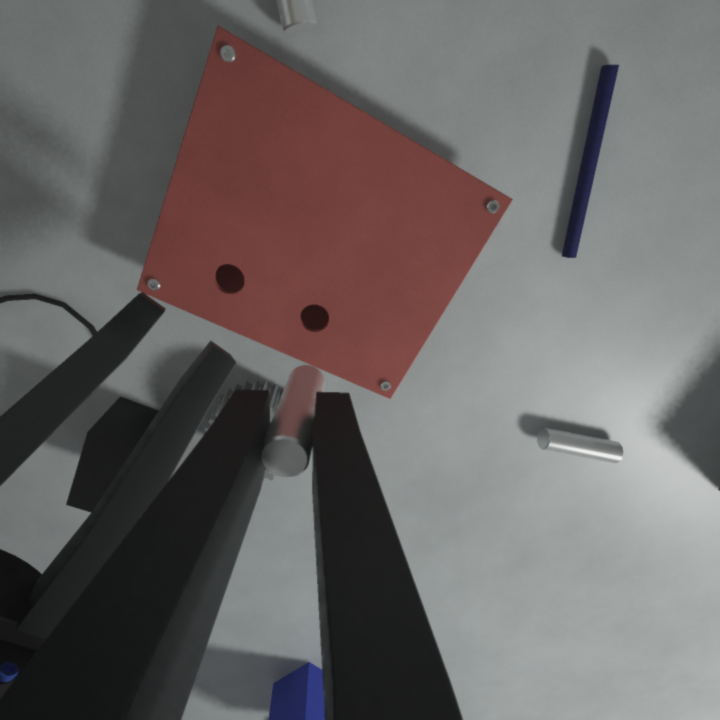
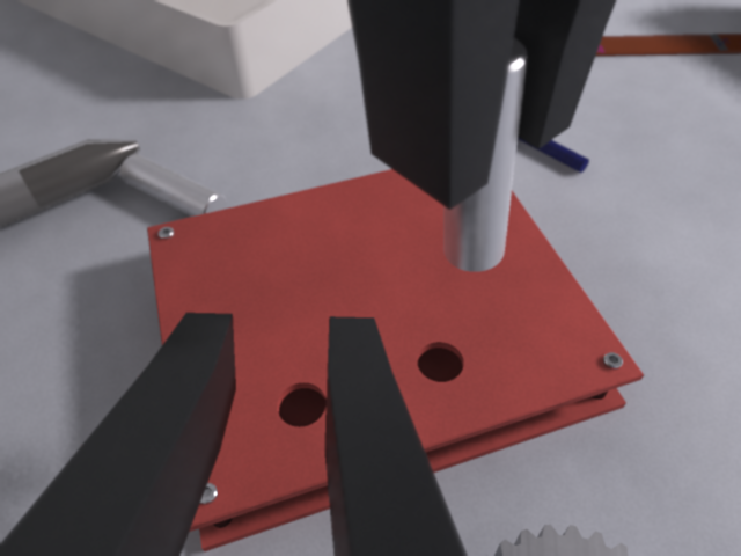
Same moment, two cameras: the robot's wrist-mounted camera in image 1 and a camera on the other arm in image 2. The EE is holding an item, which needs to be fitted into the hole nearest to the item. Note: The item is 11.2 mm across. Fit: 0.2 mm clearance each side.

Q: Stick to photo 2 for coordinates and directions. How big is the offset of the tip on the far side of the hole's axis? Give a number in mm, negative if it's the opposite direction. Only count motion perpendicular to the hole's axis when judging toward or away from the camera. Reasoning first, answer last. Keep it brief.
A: Photo 2: tip at (473, 250), hole at (440, 361)
Photo 1: tip at (306, 381), hole at (314, 318)
Let g be the gap along the axis, d the offset away from photo 2's camera, and s the offset to the right in photo 2
s ≈ 3.7 mm
In photo 2 it looks 21.2 mm out along the axis: 0.53 g + 0.85 d - 0.02 s = 21.2
In photo 1 it looks 19.4 mm out along the axis: 0.34 g - 0.66 d + 0.67 s = 19.4
Solving: g = 44.5 mm, d = -2.7 mm
Final answer: -2.7
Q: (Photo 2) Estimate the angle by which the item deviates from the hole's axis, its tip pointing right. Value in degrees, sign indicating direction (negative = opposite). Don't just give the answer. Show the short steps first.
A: Tip at (473, 250)
10 mm back along its center line: (475, 212)
If it were straight, that would be at (479, 212)
The difference has a component of 4.0 px left
At about 5.82 px/mm, that's 4.0 / 5.82 = 0.7 mm
Its rear end leans asin(0.7 / 10) = 4° that way, so its tip points right
Final answer: 4
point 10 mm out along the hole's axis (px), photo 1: (313, 327)
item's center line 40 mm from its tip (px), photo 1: (284, 457)
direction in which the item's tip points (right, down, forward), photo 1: [0.01, -0.38, 0.93]
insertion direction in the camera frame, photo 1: [-0.04, -0.42, 0.90]
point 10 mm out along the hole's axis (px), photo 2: (443, 339)
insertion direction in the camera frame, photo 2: [0.02, 0.64, 0.77]
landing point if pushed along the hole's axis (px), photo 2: (454, 372)
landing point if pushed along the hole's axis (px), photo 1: (314, 329)
